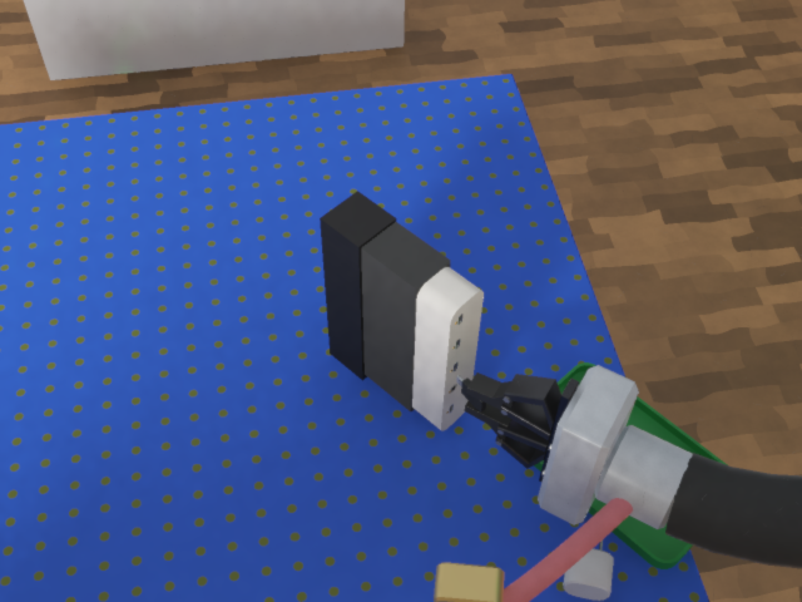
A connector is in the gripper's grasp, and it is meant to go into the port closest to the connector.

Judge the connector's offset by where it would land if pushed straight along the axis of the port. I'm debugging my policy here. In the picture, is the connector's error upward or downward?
Downward

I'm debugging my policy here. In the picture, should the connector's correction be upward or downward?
Upward

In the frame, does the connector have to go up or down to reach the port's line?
It has to go up in the frame.

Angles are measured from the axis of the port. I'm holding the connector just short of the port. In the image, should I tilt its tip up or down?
Down

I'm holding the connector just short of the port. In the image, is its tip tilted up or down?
Up

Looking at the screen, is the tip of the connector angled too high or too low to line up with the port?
Too high
